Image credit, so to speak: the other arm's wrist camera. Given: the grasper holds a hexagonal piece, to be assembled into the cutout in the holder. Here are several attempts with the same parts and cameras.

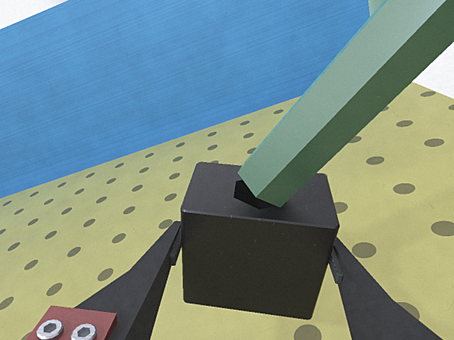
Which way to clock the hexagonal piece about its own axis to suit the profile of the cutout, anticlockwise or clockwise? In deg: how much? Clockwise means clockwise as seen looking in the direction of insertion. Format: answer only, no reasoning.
anticlockwise, 12 degrees
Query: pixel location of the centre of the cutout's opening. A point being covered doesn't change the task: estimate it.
(260, 191)
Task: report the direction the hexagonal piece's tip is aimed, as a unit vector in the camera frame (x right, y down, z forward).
[-0.55, 0.66, 0.51]

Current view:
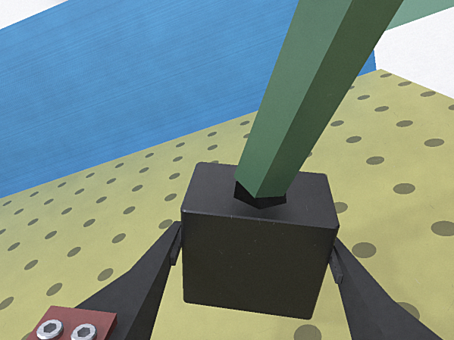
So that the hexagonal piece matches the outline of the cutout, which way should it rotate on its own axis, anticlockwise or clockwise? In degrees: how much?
anticlockwise, 9 degrees
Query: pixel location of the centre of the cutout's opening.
(260, 191)
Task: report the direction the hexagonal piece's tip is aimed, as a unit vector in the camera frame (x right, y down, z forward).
[-0.17, 0.59, 0.79]

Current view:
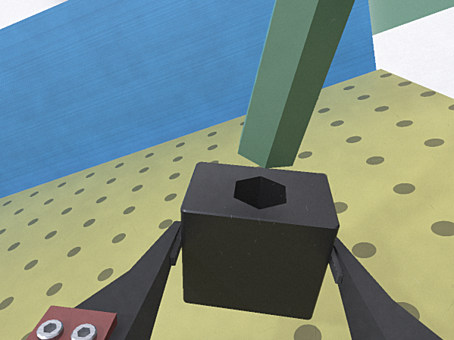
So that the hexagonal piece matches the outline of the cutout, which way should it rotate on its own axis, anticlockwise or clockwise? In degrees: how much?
0 degrees
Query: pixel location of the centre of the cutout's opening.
(260, 191)
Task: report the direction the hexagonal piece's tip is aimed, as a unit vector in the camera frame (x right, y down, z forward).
[-0.17, 0.80, 0.58]

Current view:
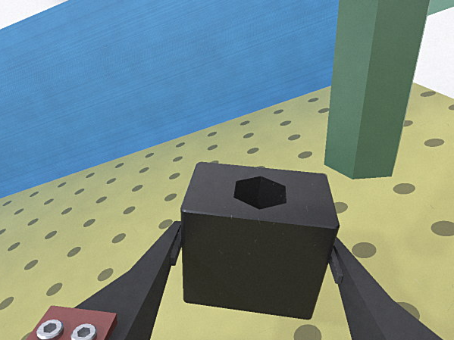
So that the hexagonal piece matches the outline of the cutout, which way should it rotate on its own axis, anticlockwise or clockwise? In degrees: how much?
anticlockwise, 22 degrees
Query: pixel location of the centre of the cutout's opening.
(260, 191)
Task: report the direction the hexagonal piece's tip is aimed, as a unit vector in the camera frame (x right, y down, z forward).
[0.09, 0.85, 0.52]

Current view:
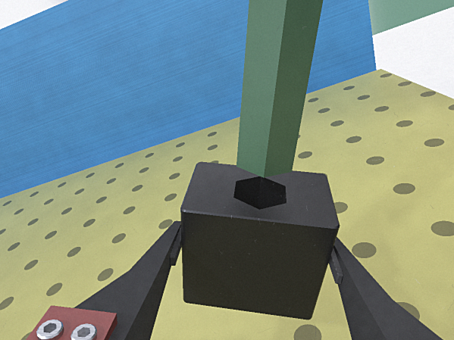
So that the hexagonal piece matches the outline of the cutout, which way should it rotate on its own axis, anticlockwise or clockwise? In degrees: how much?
0 degrees
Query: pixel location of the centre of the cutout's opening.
(260, 191)
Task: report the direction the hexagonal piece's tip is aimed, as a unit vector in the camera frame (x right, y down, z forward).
[-0.03, 0.84, 0.55]

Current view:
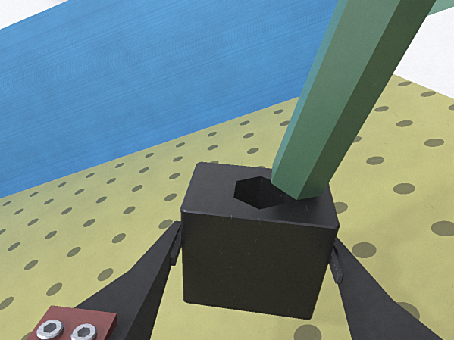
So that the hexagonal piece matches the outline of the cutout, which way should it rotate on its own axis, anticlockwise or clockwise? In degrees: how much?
anticlockwise, 1 degree
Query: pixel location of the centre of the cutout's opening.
(260, 191)
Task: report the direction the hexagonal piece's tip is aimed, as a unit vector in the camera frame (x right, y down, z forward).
[-0.17, 0.70, 0.69]

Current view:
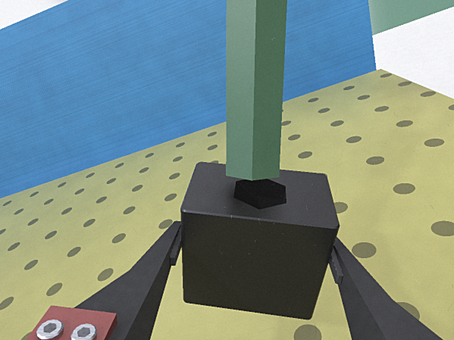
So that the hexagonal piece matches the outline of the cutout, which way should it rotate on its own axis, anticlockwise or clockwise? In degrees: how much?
0 degrees
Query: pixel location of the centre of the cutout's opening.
(260, 191)
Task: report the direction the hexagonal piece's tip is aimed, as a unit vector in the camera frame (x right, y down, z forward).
[0.01, 0.96, 0.27]

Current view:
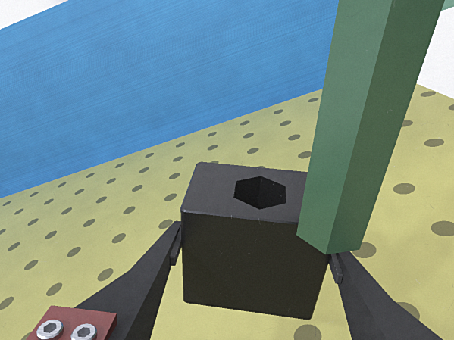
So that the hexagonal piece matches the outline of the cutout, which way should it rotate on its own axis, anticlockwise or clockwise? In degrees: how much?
anticlockwise, 12 degrees
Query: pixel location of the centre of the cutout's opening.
(260, 191)
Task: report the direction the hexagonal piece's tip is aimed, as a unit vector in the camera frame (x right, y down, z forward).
[0.01, 0.81, 0.58]
